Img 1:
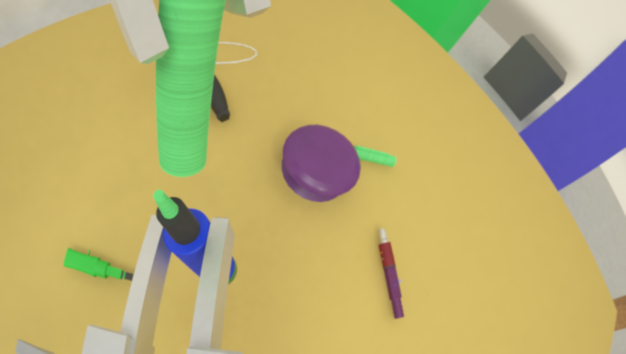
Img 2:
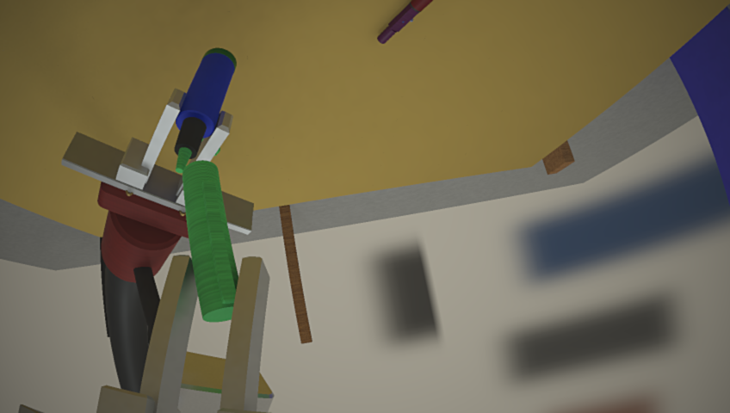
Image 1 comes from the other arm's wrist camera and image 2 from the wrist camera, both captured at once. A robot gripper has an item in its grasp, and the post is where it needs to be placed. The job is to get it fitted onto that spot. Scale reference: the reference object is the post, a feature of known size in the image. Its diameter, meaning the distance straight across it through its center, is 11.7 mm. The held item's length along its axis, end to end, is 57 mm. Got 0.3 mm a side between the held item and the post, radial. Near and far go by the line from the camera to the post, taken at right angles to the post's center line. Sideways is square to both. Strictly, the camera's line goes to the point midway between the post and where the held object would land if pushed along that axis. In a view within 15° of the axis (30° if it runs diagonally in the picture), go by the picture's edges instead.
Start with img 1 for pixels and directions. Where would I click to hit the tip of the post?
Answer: (158, 194)
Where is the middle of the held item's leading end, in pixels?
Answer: (182, 160)
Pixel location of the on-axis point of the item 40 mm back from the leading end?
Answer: (188, 28)
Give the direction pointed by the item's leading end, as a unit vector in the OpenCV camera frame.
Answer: [-0.28, 0.70, 0.66]
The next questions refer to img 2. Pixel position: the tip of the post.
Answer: (179, 170)
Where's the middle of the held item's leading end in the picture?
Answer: (200, 172)
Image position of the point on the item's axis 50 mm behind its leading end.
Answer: (220, 293)
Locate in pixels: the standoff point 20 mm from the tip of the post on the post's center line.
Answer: (167, 213)
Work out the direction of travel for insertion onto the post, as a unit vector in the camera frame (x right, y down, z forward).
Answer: [-0.03, -0.86, 0.51]
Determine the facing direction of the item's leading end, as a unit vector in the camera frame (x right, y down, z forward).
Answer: [-0.35, -0.82, 0.45]
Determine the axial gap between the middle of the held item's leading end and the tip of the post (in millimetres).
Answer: 3.4 mm
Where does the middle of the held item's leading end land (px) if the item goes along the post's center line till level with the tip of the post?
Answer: (202, 165)
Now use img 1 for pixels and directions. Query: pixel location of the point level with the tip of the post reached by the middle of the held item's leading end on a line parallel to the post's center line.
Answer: (186, 167)
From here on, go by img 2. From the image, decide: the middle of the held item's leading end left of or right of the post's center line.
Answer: Right
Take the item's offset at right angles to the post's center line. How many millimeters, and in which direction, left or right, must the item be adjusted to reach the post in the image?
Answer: 8.4 mm, left
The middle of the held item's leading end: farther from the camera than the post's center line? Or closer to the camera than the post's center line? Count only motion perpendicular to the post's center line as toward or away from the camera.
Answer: Closer
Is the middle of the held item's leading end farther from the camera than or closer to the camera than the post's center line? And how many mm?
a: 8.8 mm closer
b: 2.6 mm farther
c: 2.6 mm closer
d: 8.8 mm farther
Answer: a
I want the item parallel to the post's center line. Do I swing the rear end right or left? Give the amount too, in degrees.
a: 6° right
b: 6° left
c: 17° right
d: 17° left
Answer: d
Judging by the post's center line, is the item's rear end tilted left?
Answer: No
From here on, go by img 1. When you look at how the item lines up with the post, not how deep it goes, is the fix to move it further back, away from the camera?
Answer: No
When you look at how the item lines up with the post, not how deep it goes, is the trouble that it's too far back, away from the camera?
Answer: Yes
